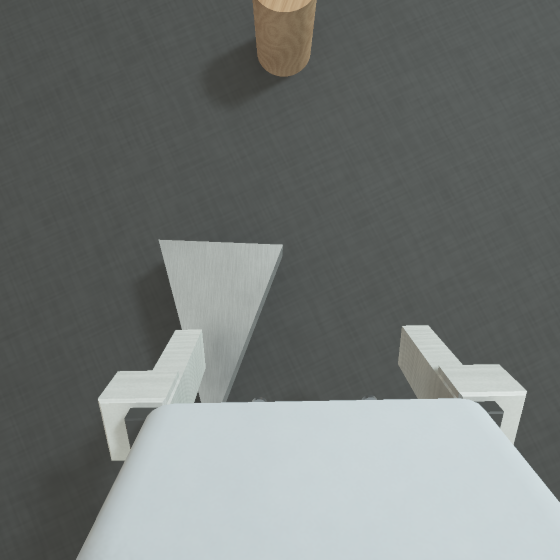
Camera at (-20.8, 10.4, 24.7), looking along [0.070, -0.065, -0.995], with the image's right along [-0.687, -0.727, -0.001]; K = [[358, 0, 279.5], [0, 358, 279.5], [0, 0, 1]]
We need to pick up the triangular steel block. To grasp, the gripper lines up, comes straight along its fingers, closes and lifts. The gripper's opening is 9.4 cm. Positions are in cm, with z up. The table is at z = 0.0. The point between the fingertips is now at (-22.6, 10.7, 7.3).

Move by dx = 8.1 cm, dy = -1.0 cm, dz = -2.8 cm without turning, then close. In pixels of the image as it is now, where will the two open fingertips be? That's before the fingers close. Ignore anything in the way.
(132, 227) and (295, 224)

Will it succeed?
No.

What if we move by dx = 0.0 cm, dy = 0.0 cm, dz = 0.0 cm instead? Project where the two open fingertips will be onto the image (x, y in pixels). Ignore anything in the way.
(204, 348) and (399, 345)

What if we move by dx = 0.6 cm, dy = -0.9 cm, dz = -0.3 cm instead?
(210, 327) and (401, 323)
